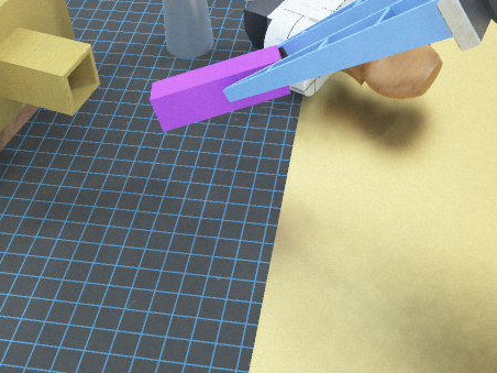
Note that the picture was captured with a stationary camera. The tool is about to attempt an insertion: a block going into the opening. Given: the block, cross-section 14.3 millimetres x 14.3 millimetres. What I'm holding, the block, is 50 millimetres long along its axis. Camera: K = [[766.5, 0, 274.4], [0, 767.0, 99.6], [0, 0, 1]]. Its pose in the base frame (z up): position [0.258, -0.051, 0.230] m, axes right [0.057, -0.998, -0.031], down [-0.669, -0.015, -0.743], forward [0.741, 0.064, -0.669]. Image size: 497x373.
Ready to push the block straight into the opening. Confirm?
Not yet. Tilt the block's tail end 31 degrees down in the image and 10 degrees toward the camera, pivoting on its tip. Turn it 11 degrees counterclockwise, as seen from its tail end. Shift the block 2.8 mm up in the image and 1.7 mm toward the camera. Then guide it straight in.
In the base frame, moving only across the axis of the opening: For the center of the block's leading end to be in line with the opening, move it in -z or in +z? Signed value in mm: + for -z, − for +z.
-3.2
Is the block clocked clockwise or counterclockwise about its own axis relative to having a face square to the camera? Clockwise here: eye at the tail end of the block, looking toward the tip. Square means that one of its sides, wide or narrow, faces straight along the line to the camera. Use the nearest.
Counterclockwise
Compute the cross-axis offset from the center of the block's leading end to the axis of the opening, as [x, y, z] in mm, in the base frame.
[0.9, -0.3, 3.2]
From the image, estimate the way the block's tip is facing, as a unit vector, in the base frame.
[-0.19, 0.95, -0.24]
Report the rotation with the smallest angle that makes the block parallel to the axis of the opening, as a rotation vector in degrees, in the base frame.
[14, -4, -29]
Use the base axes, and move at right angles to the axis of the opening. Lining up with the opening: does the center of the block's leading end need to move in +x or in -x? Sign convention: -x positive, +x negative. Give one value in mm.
-0.9
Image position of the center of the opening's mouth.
[82, 80]
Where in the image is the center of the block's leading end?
[157, 107]
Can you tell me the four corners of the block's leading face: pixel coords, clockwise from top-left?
[152, 82], [165, 113], [163, 132], [149, 100]
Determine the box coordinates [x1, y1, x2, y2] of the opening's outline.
[67, 52, 96, 107]
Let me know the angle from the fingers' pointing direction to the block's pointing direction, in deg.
31 degrees
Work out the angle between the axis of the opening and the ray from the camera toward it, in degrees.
59 degrees
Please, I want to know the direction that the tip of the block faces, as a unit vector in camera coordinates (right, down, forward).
[-0.95, 0.29, 0.08]
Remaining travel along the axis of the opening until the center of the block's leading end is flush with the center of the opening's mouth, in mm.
33.2 mm
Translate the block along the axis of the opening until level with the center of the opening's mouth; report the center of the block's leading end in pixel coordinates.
[82, 87]
